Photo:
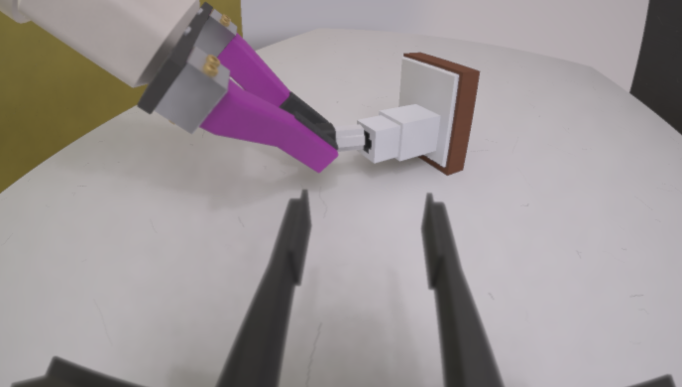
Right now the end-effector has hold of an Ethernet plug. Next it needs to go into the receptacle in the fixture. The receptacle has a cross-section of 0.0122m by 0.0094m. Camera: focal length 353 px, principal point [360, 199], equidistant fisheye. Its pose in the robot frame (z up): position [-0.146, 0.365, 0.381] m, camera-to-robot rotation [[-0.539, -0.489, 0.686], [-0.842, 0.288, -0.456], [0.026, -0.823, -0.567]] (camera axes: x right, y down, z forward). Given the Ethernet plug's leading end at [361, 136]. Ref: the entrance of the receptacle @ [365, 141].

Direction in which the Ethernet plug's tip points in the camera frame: [0.96, -0.14, 0.23]
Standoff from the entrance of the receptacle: 3 mm
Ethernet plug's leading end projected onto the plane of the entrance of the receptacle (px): [367, 135]
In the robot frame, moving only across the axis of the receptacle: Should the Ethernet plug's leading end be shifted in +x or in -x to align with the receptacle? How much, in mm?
1 mm +x
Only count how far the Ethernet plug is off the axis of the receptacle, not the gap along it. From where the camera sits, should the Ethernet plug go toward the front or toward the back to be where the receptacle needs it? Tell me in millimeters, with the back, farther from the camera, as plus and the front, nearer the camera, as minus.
+3 mm
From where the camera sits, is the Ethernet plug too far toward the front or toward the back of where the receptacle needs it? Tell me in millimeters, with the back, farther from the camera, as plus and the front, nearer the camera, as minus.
-3 mm
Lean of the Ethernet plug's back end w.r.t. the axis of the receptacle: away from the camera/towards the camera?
Away
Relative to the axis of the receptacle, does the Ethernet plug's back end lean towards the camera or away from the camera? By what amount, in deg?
15° away
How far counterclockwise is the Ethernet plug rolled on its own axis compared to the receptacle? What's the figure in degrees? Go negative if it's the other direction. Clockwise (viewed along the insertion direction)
2
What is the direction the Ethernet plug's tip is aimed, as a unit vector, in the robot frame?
[-0.29, -0.96, 0.01]
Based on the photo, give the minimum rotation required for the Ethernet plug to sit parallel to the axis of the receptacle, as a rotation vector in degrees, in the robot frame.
[0, 0, 17]
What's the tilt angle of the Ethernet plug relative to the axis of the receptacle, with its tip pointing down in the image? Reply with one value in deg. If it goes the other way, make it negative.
8
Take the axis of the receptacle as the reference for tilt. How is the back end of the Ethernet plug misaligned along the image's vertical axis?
Tilted up
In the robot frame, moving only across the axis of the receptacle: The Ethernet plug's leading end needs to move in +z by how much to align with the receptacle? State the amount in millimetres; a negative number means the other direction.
-4
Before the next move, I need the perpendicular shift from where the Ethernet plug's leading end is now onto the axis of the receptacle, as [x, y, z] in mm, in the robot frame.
[1.4, 0.0, -4.1]
